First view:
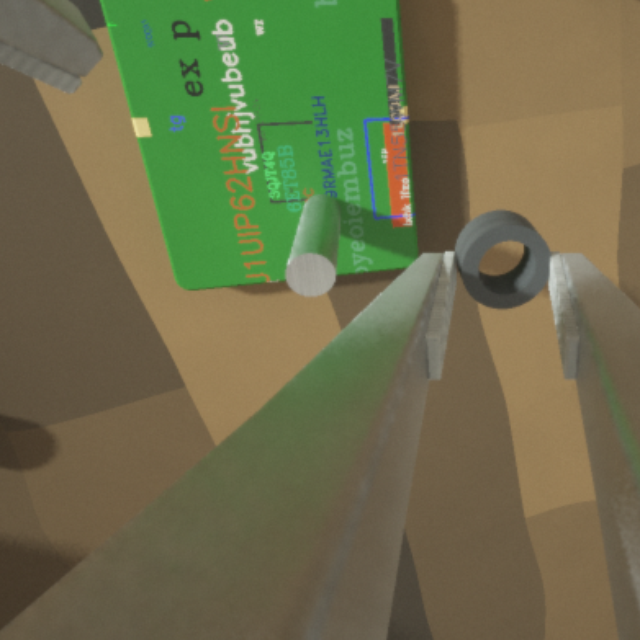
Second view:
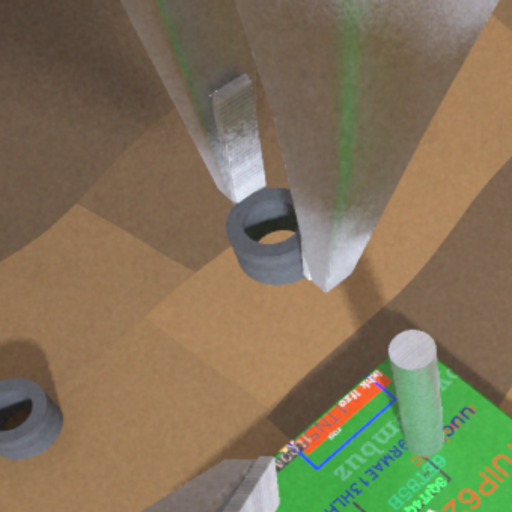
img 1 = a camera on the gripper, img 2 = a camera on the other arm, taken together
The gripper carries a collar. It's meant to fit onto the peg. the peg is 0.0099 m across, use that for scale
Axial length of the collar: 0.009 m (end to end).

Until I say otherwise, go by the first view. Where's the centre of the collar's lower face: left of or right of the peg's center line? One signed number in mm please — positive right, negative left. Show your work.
Leading end at x=497, y=250, peg at x=310, y=275
Gap along the axis ≈ 0.2 mm
Pushed straight on, it lands at x=497, y=250
Its miss has a component of 187.6 px right
Scale that way ≈ 4.78 px/mm
Offset = 187.6 / 4.78 = 39.2 mm
=> 39.2
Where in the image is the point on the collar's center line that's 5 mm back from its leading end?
x=502, y=259
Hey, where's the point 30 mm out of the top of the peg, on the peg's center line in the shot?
x=296, y=356
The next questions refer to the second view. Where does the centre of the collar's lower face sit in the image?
x=281, y=251
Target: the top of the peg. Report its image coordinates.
x=412, y=349
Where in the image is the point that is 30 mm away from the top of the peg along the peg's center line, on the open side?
x=399, y=253
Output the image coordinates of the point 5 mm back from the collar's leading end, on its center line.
x=276, y=236
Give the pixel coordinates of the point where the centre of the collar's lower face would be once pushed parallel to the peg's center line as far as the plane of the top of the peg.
x=281, y=252
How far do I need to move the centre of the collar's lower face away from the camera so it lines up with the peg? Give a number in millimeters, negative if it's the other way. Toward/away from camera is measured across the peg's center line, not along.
-32.6
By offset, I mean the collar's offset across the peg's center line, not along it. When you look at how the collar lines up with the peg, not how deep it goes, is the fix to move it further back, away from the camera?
No
